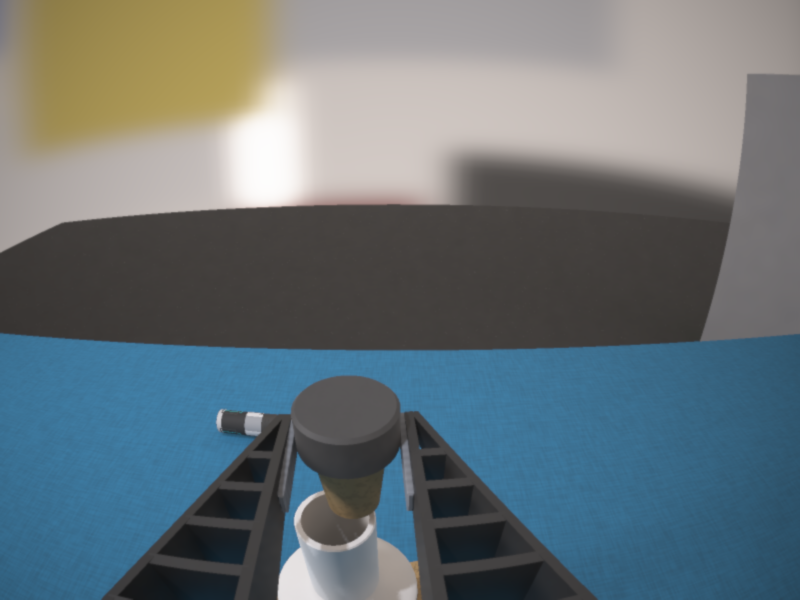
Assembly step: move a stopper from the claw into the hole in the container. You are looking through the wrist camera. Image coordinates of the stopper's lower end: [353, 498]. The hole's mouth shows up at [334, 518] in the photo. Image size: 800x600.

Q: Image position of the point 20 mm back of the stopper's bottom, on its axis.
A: [349, 452]
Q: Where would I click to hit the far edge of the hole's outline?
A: [332, 492]
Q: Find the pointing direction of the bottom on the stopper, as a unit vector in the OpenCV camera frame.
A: [0.00, 0.92, 0.40]
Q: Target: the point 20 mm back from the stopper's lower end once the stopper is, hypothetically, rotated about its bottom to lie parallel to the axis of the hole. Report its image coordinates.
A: [349, 452]
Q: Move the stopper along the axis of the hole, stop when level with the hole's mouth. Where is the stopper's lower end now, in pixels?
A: [354, 505]
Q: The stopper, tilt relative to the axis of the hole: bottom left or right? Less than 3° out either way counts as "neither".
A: neither
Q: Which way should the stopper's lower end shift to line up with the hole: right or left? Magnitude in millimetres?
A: 6.4 mm left
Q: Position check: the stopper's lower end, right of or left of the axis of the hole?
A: right
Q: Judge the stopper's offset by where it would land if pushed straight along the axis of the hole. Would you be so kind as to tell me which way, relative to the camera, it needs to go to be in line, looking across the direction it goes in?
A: Toward the camera
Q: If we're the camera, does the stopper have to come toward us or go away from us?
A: toward us
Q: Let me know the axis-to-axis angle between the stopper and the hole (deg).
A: 0.0
